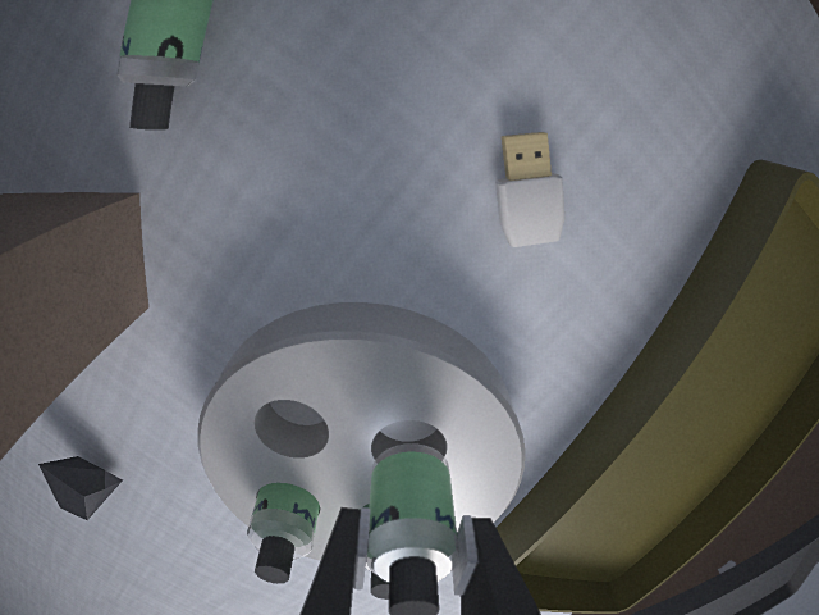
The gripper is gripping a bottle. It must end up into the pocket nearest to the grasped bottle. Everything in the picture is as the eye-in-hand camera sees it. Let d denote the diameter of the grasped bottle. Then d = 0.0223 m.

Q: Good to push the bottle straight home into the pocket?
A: Yes. It's lined up and straight, so guide it straight in.
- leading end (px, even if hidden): (410, 466)
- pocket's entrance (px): (409, 449)
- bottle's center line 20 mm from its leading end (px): (411, 520)
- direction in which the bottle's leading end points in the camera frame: [-0.01, -0.42, 0.91]
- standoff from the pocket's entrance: 8 mm
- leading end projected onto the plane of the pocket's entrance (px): (410, 448)
